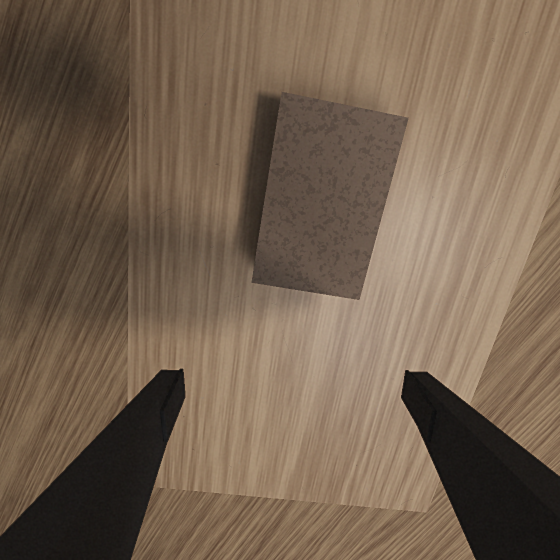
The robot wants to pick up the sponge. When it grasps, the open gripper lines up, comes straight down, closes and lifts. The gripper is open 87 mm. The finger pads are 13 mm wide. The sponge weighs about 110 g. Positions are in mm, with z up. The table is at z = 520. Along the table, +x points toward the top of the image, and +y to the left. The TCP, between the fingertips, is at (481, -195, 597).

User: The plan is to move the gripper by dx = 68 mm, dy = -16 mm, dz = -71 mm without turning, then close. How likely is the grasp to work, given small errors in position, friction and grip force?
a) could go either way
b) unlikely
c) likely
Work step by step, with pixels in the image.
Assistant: Open fingertips: (236, 194) and (396, 197)
Their height above the table: 5 mm
Way in: clear.
The fingers overlap it by 20 mm from their tips.
Width at the pads: 60 mm
Once gripped, the pads press on it about 10° from head-on.
Weight: about 110 g
Center of mass: (320, 203), 4 mm horizontally from the middle of where it's gripped
The pads can hold that.
Answer: c

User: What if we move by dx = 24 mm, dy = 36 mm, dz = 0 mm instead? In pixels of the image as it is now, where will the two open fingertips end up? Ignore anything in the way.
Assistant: (81, 329) and (315, 331)

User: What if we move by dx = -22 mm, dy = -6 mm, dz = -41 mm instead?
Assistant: (218, 370) and (379, 371)
